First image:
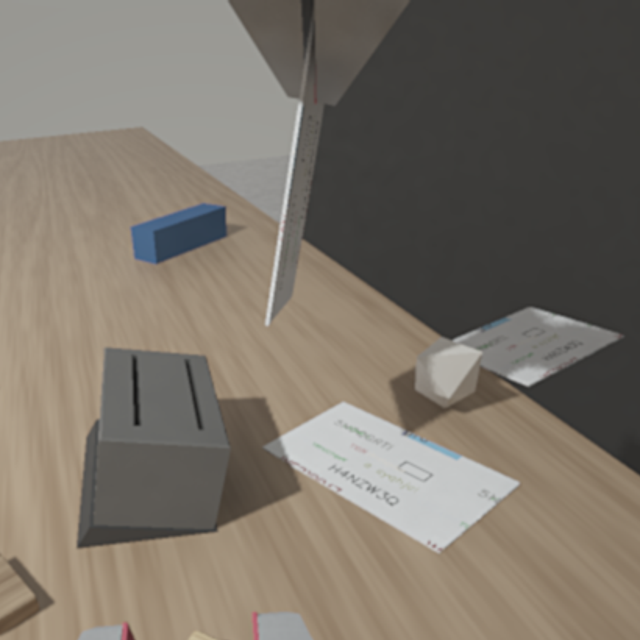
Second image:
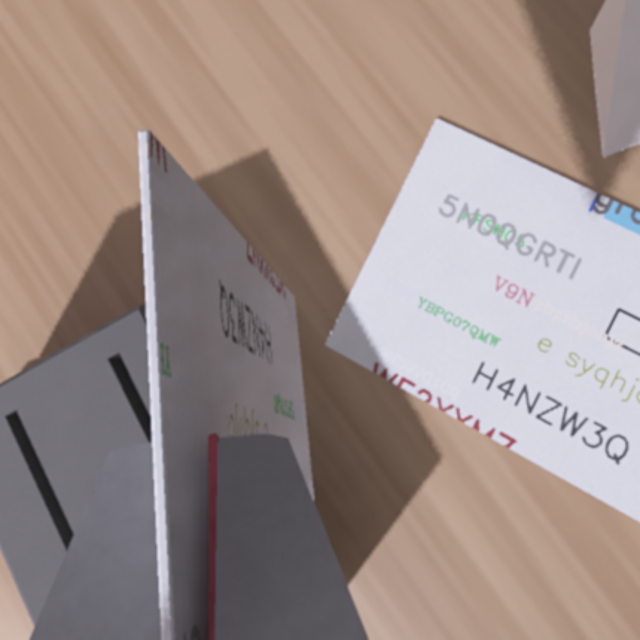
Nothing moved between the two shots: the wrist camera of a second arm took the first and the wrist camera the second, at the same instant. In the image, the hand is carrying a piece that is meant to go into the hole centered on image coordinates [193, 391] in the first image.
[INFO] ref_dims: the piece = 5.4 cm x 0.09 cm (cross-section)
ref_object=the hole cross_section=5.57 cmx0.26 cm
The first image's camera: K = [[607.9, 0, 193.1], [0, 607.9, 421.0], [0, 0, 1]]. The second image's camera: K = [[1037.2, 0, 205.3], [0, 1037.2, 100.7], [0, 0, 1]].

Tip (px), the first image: x=280, y=309
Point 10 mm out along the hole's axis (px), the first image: x=197, y=367
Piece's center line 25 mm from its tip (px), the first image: x=292, y=236
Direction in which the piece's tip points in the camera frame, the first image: [-0.10, 0.91, 0.39]
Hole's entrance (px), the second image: x=181, y=493
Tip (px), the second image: x=309, y=482
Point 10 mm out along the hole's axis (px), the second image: x=172, y=501
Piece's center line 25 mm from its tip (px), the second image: x=285, y=484
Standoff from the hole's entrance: 38 mm
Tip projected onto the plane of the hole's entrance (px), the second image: x=316, y=453
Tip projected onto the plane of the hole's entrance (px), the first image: x=259, y=402

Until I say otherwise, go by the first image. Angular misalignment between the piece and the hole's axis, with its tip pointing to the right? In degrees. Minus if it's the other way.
3

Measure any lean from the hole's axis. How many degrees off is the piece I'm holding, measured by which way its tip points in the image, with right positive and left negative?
3°

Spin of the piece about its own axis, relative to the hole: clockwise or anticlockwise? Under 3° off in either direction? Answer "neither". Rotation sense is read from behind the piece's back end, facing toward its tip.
Clockwise

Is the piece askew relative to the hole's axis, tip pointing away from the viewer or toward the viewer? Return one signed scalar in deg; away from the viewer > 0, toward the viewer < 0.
-8

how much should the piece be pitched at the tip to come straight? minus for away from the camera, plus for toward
-8°

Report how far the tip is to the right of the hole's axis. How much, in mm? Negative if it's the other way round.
26

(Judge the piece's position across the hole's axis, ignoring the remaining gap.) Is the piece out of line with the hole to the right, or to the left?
right

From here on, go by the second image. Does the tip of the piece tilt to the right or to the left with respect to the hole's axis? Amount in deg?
Right, 5°
